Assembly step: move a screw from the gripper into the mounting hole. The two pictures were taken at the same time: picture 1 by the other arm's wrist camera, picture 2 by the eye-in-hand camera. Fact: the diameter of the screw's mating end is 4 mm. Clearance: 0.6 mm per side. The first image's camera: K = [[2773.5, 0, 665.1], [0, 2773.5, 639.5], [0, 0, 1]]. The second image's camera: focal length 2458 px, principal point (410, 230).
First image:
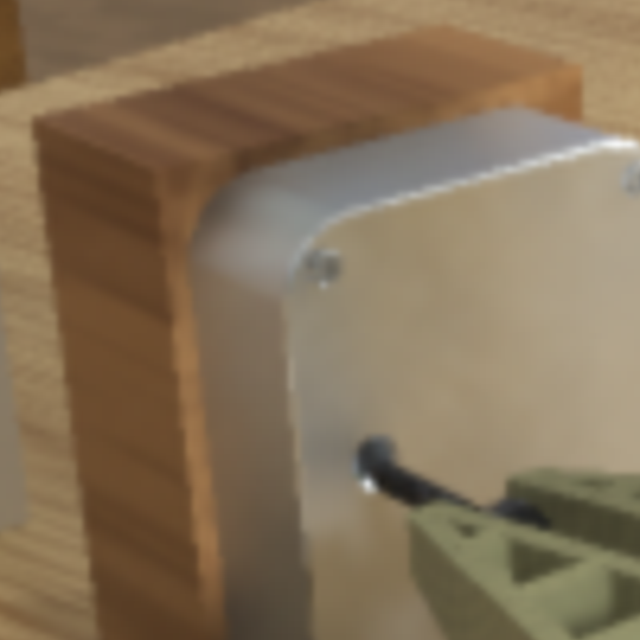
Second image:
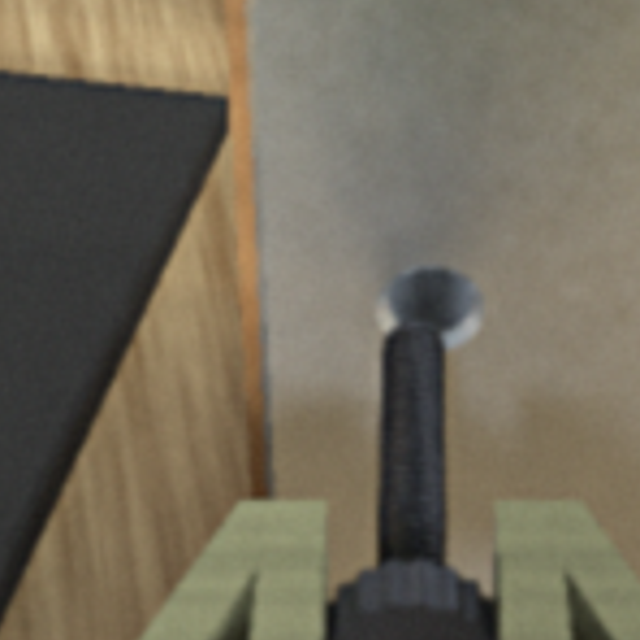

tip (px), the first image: (382, 474)
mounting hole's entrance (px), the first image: (375, 461)
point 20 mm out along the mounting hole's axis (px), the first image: (475, 512)
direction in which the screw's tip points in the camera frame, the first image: [-0.64, -0.34, 0.69]
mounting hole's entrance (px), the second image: (430, 309)
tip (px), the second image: (413, 344)
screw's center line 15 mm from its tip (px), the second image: (411, 513)
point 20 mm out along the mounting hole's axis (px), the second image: (432, 533)
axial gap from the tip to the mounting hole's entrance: 3 mm
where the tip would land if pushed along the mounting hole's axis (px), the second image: (413, 315)
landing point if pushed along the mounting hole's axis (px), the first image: (368, 467)
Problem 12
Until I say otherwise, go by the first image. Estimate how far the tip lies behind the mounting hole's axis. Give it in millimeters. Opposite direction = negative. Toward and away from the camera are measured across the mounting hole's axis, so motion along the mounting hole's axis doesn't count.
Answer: -1
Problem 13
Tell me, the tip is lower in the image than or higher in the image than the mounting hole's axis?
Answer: lower
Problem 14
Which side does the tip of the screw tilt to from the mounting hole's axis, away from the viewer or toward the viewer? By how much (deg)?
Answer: 0°
